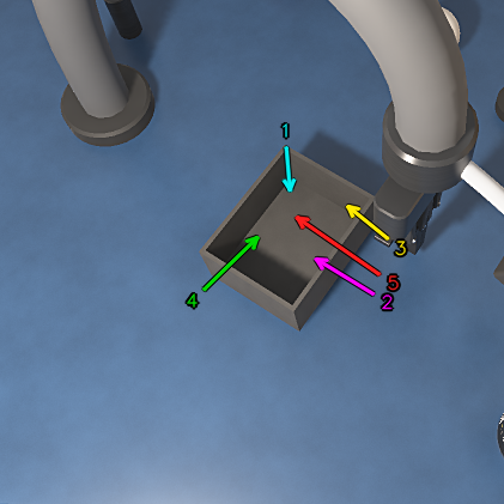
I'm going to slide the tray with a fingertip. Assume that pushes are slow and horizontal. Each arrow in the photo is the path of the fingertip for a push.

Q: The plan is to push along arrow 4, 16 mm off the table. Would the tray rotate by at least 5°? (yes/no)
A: yes
